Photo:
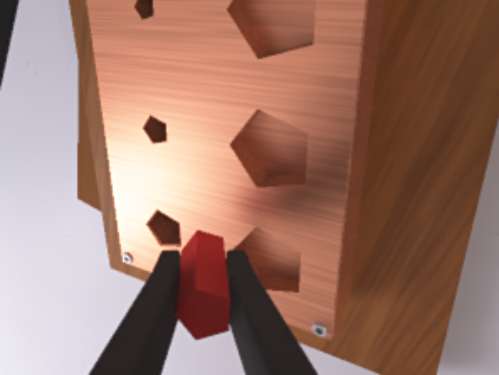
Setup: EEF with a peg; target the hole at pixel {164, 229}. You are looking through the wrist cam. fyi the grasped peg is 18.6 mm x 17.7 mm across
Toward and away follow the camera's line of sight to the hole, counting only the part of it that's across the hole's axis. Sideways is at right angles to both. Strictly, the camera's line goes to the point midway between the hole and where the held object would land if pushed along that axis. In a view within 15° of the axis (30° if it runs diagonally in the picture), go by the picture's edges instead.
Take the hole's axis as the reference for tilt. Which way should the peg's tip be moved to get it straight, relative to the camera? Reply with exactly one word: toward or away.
toward

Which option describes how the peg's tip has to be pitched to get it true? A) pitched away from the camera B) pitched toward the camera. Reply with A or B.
B

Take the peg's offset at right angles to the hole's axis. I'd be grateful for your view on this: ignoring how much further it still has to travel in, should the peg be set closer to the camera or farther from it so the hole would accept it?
farther
